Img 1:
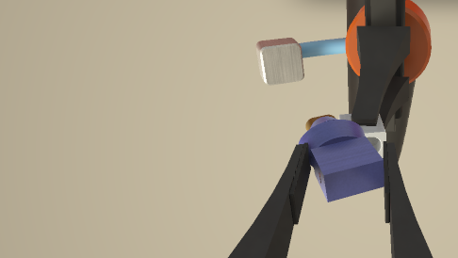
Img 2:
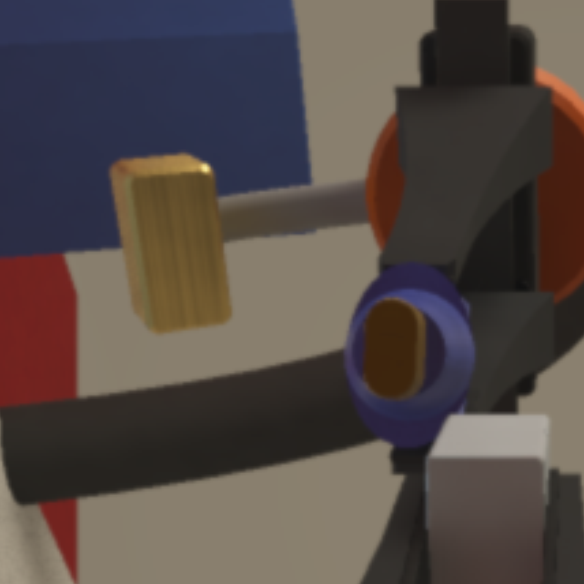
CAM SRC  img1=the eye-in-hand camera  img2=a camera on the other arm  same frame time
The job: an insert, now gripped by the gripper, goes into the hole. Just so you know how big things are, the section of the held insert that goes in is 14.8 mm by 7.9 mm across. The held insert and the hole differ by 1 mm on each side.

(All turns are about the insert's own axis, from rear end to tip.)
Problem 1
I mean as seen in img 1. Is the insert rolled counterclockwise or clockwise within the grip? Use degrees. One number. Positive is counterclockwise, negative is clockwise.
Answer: 3
